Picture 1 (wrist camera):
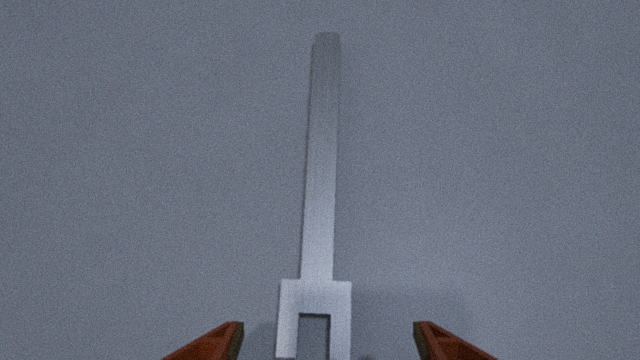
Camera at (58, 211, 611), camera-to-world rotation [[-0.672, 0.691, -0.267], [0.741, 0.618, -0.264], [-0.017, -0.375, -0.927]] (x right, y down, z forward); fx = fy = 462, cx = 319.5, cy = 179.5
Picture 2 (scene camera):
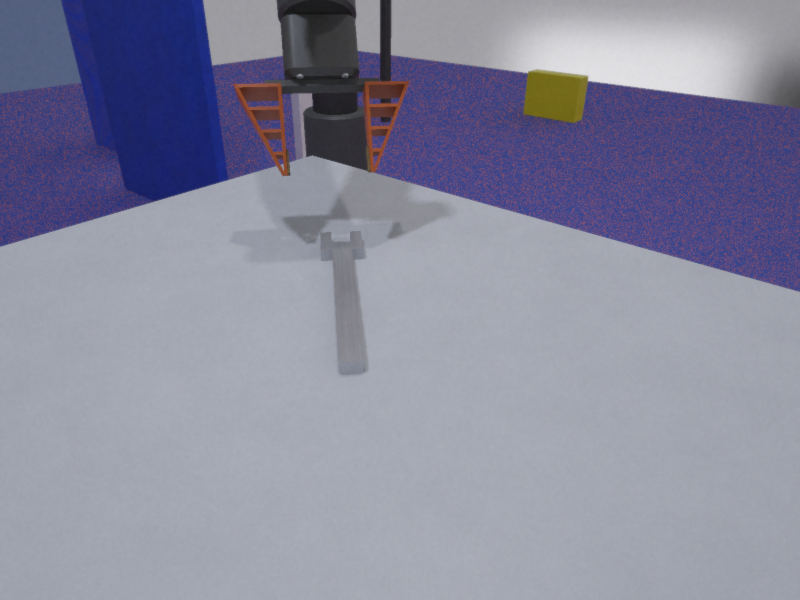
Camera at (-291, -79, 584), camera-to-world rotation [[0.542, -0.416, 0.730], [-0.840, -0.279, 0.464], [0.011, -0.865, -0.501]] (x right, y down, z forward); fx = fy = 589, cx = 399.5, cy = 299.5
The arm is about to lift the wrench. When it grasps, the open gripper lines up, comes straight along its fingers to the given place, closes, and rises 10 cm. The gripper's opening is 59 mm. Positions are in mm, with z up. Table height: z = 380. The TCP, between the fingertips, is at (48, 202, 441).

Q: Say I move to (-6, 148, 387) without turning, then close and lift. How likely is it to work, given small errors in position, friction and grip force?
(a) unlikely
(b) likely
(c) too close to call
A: b

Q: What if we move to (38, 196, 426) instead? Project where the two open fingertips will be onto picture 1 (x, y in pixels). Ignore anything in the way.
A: (258, 300) and (408, 300)
